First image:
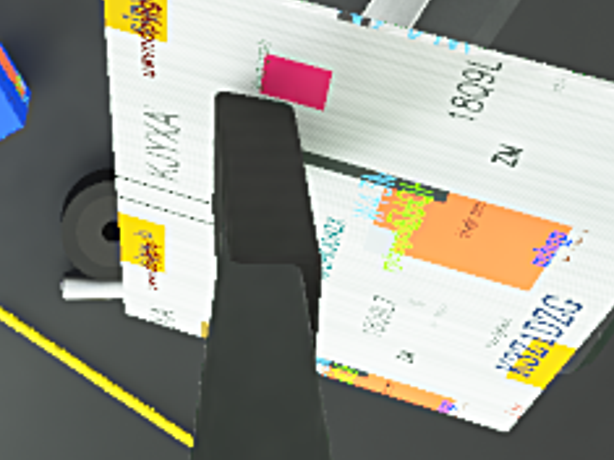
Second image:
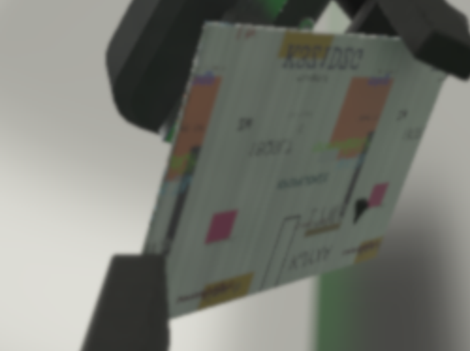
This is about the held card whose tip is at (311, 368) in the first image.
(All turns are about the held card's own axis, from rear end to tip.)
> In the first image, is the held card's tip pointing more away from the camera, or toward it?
away
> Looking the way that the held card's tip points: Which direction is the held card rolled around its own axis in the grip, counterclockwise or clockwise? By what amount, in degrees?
clockwise, 18.0°
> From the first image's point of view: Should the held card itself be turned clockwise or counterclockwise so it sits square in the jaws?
counterclockwise
